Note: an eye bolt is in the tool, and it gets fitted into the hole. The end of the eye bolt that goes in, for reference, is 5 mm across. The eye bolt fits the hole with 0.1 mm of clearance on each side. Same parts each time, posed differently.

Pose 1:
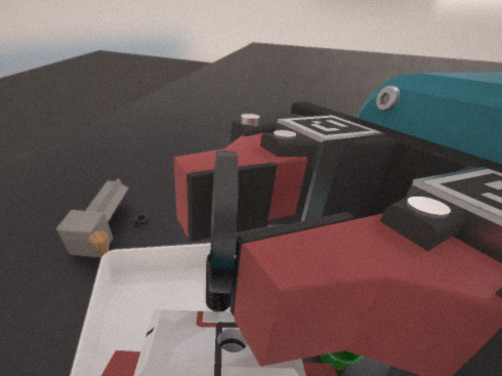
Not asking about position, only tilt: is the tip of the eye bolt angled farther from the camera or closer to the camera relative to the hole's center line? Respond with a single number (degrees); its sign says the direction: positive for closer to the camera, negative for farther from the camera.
-5
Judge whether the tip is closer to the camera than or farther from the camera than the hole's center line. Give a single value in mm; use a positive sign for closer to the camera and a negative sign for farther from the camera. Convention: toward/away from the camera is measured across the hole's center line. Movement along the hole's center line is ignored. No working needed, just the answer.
-7
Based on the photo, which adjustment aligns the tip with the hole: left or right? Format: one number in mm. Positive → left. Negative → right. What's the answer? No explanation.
-3

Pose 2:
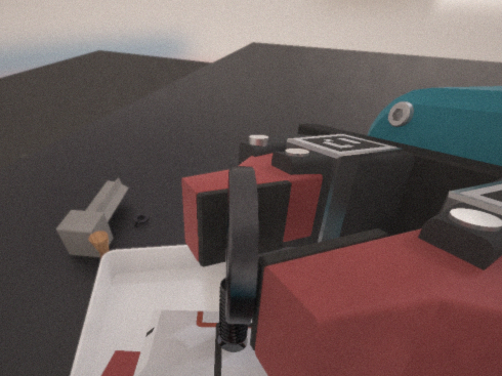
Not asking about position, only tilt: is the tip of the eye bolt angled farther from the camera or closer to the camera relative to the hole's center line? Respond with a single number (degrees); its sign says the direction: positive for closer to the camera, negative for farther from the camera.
0
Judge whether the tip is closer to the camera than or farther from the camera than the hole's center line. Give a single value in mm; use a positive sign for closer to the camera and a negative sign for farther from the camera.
0
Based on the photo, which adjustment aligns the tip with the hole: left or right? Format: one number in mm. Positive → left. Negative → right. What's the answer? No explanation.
0

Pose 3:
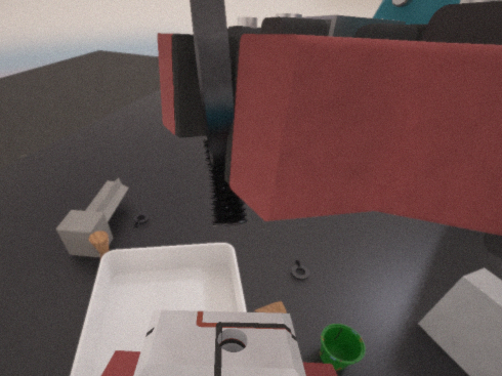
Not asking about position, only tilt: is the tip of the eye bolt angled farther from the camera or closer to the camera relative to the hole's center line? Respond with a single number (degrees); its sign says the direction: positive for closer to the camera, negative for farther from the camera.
+18
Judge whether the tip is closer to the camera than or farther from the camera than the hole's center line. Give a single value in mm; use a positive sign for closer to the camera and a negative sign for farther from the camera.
-1
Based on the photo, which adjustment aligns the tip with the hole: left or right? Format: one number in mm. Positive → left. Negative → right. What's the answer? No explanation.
-1

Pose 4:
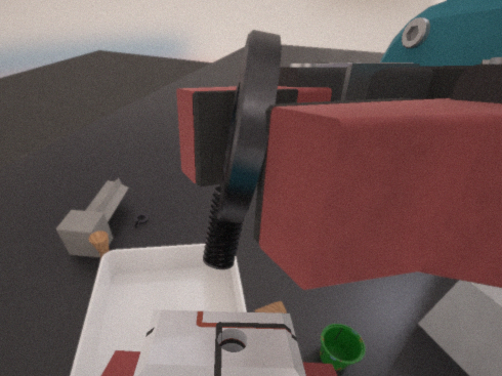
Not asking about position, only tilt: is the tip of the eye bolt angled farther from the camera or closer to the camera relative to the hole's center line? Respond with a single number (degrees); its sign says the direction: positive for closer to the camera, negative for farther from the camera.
+6
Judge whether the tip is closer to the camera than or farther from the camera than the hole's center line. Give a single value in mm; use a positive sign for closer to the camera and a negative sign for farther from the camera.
-2
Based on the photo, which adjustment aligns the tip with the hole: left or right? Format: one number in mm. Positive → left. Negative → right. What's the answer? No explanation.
-3

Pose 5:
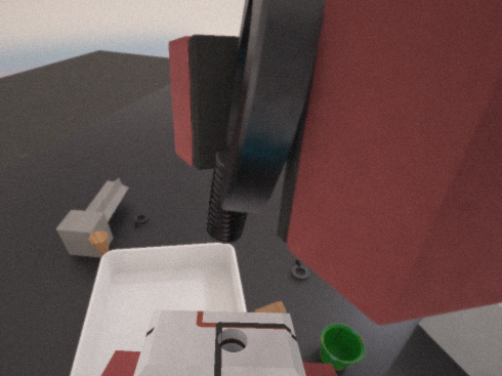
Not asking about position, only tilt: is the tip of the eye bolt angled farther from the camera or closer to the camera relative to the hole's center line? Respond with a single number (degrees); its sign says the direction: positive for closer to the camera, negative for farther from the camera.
-18
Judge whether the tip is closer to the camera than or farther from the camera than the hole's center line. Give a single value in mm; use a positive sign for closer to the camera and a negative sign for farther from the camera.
+1
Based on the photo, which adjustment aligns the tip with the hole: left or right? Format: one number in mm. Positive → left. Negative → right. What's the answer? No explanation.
-2

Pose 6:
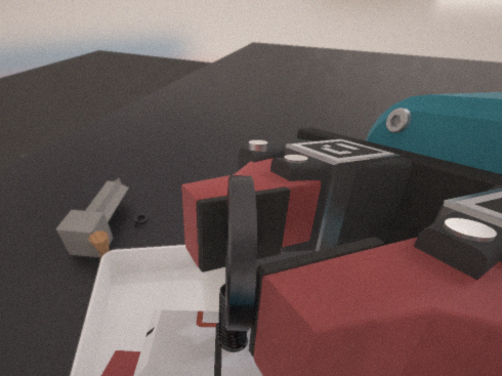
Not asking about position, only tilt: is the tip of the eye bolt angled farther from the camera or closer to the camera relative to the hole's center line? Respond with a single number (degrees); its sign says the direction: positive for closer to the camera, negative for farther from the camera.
0
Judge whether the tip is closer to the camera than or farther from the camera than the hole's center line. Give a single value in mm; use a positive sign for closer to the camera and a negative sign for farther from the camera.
0
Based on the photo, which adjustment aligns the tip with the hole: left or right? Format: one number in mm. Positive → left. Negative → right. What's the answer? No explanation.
0

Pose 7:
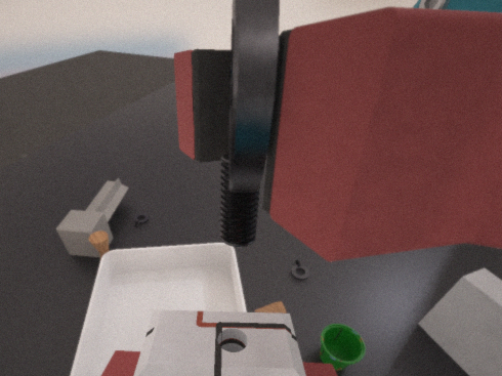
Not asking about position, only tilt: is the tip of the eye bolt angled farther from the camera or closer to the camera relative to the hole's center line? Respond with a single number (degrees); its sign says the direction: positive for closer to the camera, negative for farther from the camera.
0
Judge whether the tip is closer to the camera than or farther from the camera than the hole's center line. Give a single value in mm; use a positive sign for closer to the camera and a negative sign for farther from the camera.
0
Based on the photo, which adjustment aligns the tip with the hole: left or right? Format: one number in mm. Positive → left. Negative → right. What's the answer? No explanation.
0

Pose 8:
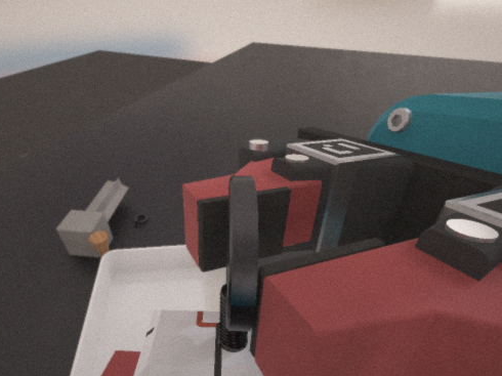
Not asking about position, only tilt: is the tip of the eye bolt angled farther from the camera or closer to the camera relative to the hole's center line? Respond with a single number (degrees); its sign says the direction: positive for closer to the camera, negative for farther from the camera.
0
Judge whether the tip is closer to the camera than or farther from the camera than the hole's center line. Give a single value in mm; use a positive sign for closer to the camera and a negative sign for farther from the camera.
0
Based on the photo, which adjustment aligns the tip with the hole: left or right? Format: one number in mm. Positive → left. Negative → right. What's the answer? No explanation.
0
